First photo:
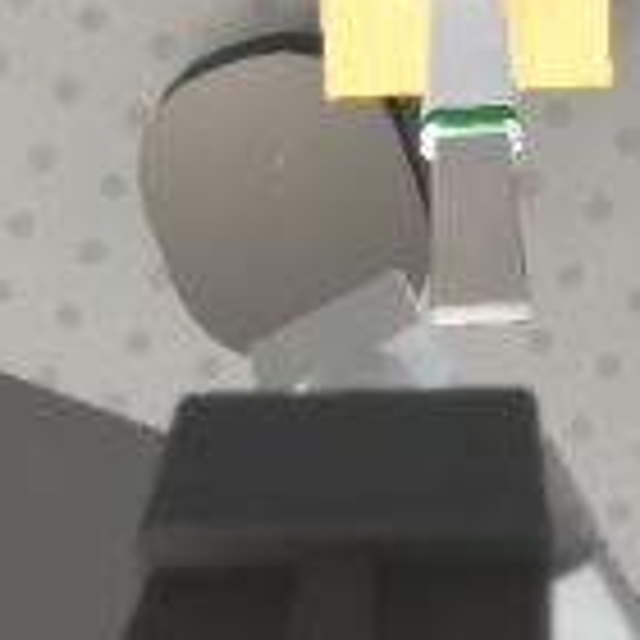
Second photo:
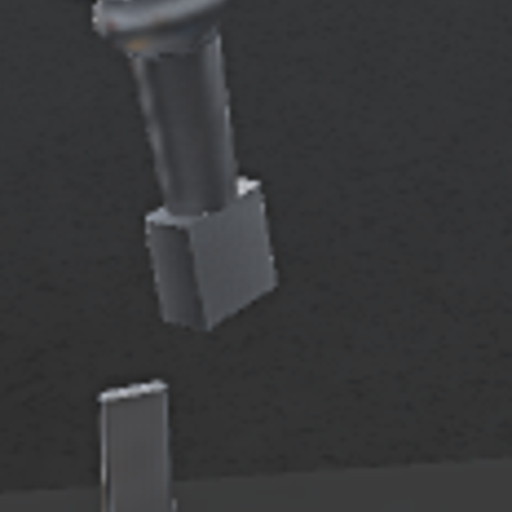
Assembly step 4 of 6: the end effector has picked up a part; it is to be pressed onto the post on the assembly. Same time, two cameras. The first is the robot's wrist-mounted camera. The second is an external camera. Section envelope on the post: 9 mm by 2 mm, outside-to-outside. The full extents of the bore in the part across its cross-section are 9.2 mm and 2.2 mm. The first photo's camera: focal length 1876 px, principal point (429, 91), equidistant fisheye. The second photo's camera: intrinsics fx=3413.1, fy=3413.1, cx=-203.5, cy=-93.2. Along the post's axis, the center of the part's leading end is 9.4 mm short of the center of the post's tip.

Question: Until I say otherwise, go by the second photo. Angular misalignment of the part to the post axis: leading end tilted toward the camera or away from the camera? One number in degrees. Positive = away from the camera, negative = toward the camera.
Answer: +6

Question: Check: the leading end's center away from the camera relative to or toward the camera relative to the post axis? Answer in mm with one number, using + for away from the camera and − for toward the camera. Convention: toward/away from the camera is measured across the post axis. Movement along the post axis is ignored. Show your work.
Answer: The second photo: leading end at (220, 304), post at (131, 388)
The first photo: leading end at (342, 341), post at (480, 317)
Let g be the gap along the axis, d the offset away from the second photo's camera, and s the offset to the right in the second photo
s ≈ 11.5 mm
In the second photo it looks 9.6 mm out along the axis: 0.94 g + 0.34 d = 9.6
In the first photo it looks 1.4 mm out along the axis: 0.39 g + 0.84 d - 0.37 s = 1.4
Solving: g = 9.3 mm, d = 2.4 mm
Answer: +2.4

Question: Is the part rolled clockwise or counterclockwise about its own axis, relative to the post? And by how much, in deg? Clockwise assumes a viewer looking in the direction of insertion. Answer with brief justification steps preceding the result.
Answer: Across its leading end, its midline runs from (198, 300) to (243, 309)
Matched to the post, that would run from (208, 295) to (233, 314)
So it's rolled about 24° counterclockwise
Answer: Counterclockwise, 24°

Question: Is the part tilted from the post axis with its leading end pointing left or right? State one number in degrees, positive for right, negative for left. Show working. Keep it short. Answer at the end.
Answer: Leading end at (220, 304)
30 mm back along its center line: (179, 78)
If it were straight, that would be at (207, 68)
The difference has a component of 28.2 px left
At about 8.34 px/mm, that's 28.2 / 8.34 = 3.4 mm
Its tail end leans asin(3.4 / 30) = 7° that way, so its leading end points right
Answer: +7

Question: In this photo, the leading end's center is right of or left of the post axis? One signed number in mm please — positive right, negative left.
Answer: +11.5
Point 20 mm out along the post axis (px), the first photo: (485, 416)
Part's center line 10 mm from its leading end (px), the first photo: (354, 385)
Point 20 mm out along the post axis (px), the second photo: (121, 232)
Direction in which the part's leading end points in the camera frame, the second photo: [0.20, 0.94, 0.28]
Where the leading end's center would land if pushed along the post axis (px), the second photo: (224, 377)
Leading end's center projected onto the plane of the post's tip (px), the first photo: (348, 298)

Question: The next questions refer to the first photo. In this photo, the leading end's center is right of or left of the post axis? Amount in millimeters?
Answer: Left, 11.7 mm

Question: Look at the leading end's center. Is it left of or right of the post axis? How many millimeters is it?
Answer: Left, 11.7 mm
